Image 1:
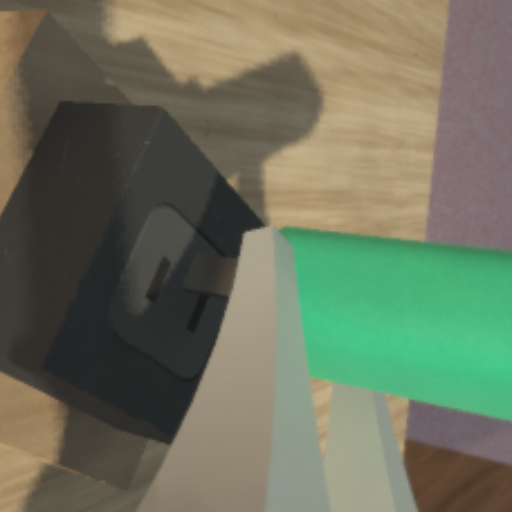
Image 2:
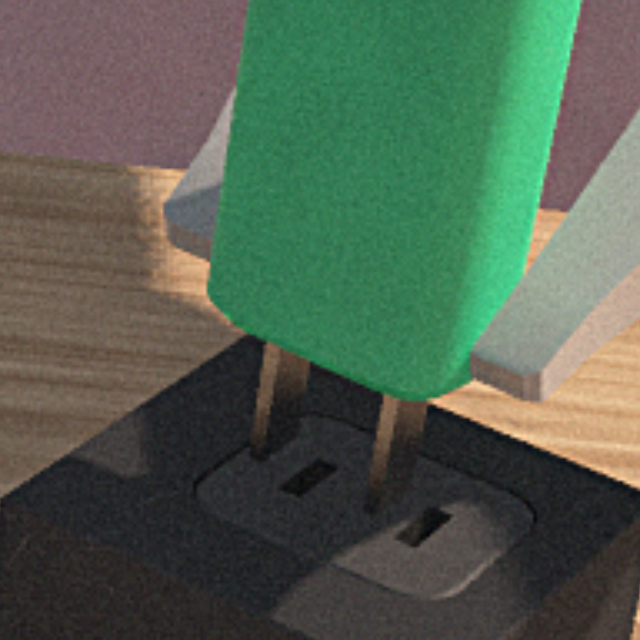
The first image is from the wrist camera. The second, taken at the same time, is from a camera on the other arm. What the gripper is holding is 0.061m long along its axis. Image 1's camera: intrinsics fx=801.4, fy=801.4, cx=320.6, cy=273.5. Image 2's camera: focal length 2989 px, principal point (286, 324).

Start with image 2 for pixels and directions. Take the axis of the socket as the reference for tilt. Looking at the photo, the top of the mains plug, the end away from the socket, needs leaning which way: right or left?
left
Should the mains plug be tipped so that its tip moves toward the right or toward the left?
Its tip should move toward the right.
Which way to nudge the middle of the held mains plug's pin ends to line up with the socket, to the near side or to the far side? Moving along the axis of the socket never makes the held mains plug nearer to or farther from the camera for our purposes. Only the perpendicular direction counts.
far side
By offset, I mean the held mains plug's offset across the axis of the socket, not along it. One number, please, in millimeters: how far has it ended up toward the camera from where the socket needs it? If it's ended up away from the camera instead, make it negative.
+2 mm
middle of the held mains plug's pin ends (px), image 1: (209, 289)
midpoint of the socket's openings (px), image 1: (179, 296)
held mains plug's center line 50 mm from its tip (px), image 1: (500, 337)
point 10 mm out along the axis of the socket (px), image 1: (228, 305)
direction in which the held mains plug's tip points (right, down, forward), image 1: [-0.86, -0.12, 0.49]
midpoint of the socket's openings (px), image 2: (365, 502)
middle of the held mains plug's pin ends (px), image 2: (328, 476)
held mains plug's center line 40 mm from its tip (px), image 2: (396, 96)
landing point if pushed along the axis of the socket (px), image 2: (324, 505)
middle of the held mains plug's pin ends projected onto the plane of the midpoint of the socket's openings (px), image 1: (194, 286)
